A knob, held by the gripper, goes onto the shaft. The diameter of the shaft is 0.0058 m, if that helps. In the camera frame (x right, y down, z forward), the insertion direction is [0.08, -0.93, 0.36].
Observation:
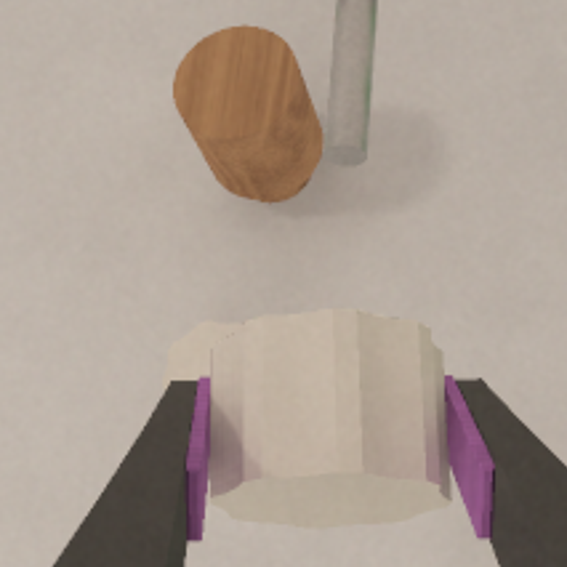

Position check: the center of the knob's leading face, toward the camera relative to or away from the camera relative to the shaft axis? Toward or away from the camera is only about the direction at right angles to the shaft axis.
toward
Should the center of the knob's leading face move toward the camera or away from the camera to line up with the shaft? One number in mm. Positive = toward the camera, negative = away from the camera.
-4
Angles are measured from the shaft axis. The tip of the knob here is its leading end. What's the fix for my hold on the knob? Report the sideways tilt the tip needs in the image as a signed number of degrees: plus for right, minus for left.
5°
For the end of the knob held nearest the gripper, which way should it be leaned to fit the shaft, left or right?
left
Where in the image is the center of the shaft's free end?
[345, 156]
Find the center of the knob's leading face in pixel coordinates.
[326, 349]
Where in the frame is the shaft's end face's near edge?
[346, 145]
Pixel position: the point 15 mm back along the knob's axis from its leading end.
[329, 471]
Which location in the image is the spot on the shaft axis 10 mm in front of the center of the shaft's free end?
[340, 224]
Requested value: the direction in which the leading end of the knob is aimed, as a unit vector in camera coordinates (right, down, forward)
[-0.01, -0.93, 0.37]
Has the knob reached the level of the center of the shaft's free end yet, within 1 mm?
no
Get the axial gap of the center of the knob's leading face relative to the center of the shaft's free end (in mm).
29 mm
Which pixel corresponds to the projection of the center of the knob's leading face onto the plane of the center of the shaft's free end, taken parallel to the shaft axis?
[342, 140]
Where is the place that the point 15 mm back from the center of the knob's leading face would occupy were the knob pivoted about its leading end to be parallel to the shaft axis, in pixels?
[317, 471]
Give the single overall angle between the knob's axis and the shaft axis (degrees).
6°
